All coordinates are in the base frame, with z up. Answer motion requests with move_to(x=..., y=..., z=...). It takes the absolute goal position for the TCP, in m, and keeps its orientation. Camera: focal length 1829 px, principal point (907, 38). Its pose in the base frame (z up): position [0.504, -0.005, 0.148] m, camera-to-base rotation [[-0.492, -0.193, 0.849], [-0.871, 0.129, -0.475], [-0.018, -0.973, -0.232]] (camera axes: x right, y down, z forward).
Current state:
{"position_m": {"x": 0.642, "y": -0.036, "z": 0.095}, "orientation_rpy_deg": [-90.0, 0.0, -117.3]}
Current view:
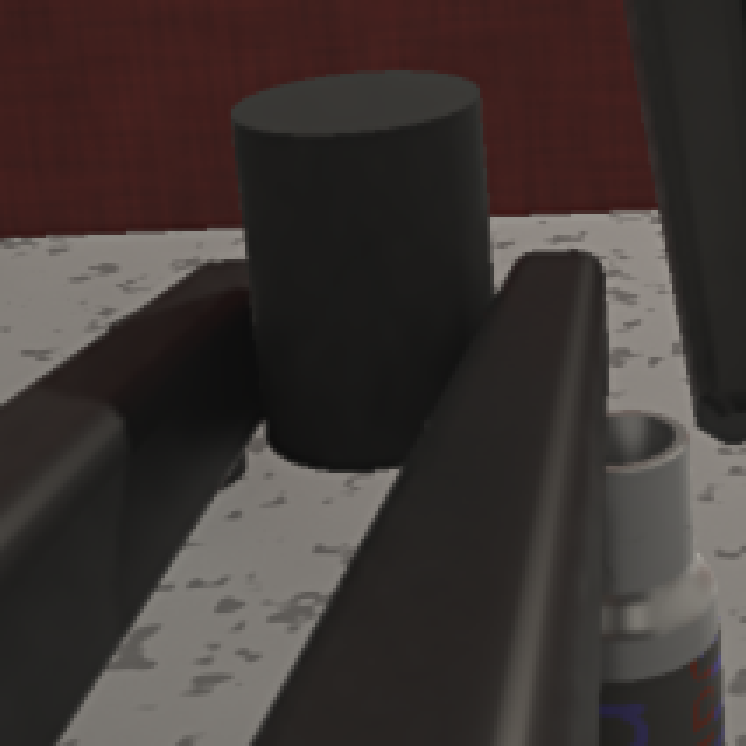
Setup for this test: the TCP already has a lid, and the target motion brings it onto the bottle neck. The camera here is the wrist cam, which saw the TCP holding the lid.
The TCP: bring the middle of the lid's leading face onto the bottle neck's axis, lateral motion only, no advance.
move_to(x=0.639, y=-0.053, z=0.095)

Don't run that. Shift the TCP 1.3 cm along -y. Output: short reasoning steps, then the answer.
Now at {"x": 0.642, "y": -0.036, "z": 0.095}
Move by {"x": 0.000, "y": -0.013, "z": 0.000}
x: 0.642 + 0.000 = 0.642
y: -0.036 - 0.013 = -0.049
z: 0.095 + 0.000 = 0.095
=> move_to(x=0.642, y=-0.049, z=0.095)
